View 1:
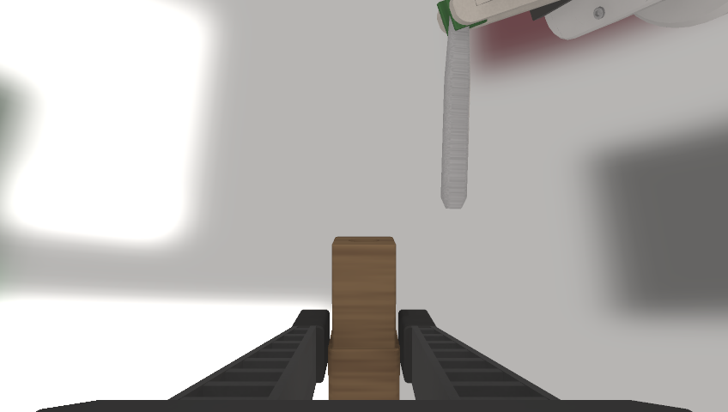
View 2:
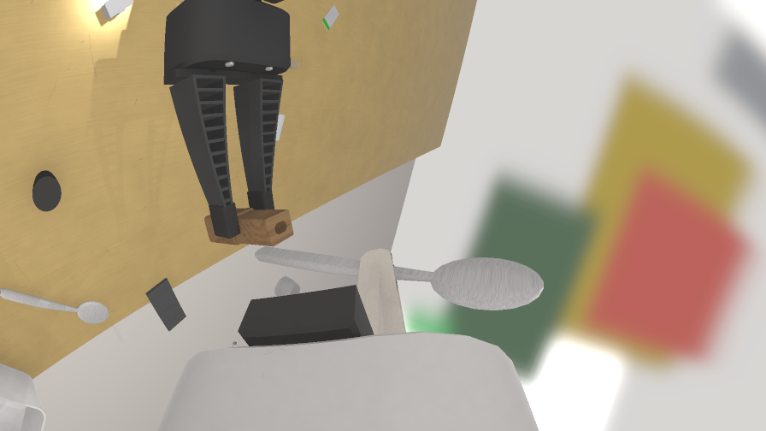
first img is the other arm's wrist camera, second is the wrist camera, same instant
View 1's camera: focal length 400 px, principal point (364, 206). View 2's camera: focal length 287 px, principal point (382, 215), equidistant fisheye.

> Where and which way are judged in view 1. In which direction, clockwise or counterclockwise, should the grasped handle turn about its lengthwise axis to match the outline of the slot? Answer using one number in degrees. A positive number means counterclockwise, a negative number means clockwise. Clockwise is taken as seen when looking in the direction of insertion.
-11
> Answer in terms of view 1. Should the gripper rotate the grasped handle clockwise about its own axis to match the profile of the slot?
Yes
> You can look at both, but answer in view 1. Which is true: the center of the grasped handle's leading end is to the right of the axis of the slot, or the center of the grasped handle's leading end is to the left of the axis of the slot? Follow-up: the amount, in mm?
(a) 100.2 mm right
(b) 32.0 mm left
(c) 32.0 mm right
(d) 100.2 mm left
c
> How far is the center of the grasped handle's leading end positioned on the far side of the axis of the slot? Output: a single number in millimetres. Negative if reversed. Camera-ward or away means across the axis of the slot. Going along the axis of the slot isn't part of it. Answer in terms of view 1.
+6.1
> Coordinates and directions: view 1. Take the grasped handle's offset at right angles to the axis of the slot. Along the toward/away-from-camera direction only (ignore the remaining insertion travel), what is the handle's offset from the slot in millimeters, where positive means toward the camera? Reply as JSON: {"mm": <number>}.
{"mm": -6.1}
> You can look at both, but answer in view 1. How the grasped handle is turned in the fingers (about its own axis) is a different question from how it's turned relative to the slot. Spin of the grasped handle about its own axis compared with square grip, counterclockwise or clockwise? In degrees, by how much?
1 degree clockwise
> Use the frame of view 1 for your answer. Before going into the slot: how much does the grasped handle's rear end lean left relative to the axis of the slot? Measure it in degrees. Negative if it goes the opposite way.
-1
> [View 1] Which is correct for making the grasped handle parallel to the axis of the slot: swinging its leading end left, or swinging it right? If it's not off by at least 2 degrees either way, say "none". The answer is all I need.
none
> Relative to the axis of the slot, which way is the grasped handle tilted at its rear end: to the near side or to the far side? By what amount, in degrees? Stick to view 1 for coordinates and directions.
2 degrees to the far side
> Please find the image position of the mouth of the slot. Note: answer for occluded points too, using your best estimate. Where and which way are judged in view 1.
(364, 240)
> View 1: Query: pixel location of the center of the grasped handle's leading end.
(453, 208)
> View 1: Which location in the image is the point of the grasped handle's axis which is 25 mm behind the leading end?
(455, 139)
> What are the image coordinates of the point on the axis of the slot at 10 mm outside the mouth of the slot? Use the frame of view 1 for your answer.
(364, 212)
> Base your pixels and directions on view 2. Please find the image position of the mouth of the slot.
(280, 227)
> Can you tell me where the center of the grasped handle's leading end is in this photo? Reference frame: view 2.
(258, 252)
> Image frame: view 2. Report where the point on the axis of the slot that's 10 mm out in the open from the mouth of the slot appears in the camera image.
(292, 227)
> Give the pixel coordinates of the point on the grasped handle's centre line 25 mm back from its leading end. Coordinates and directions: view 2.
(293, 258)
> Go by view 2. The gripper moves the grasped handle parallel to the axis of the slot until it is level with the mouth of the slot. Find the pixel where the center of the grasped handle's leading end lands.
(245, 251)
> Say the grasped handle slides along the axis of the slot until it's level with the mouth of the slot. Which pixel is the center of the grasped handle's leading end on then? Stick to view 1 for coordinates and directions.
(452, 239)
